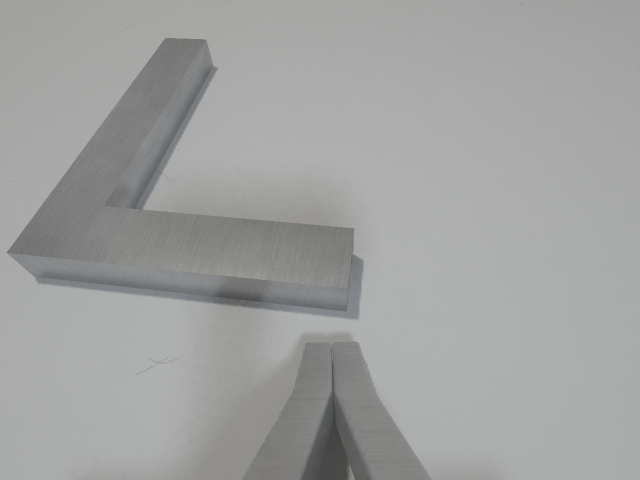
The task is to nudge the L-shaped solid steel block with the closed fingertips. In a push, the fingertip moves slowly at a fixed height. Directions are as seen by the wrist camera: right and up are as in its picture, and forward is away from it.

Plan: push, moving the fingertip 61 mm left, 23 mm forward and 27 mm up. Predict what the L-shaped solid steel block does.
It slides along with almost no turn.

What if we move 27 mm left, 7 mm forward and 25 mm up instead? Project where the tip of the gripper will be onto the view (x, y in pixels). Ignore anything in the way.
[250, 276]

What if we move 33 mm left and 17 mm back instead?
[217, 375]

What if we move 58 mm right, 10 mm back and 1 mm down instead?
[528, 369]

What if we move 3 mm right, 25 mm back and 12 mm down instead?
[346, 432]
